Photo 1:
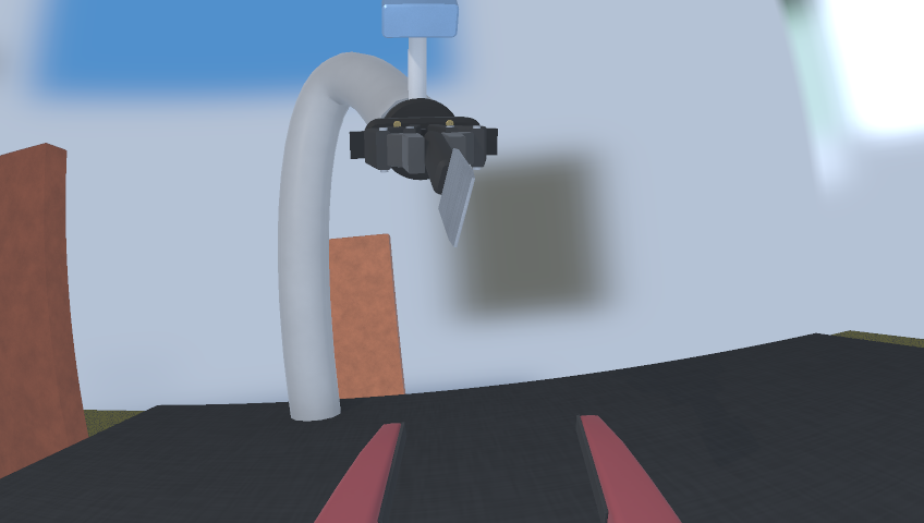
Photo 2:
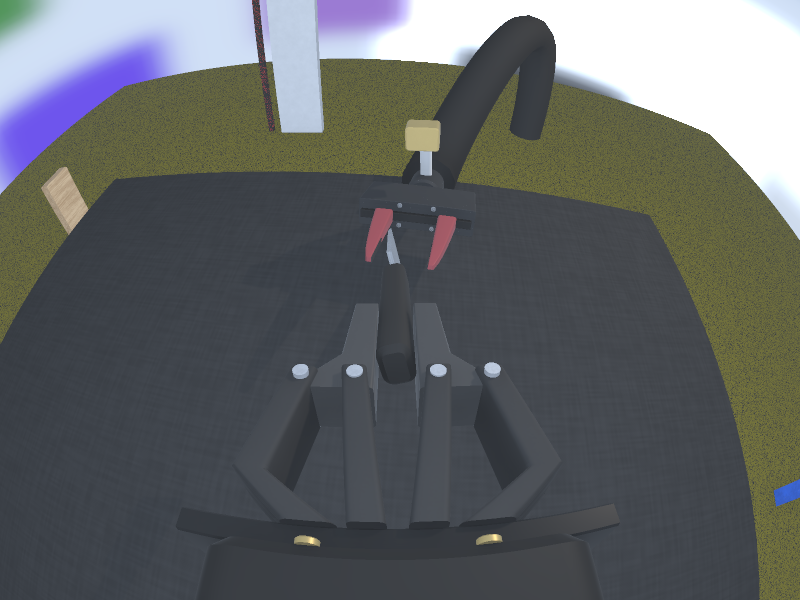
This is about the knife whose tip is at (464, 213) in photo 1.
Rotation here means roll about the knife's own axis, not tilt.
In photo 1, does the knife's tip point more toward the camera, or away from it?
toward

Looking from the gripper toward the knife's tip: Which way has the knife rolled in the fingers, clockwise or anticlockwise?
anticlockwise

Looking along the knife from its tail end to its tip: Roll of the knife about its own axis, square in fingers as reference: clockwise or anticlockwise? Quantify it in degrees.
13.4 degrees anticlockwise

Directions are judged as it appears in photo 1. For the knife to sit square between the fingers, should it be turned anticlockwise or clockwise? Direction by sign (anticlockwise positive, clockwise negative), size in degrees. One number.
13.4

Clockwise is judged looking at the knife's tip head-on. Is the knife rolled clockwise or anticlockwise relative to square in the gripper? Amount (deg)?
13.4 degrees clockwise
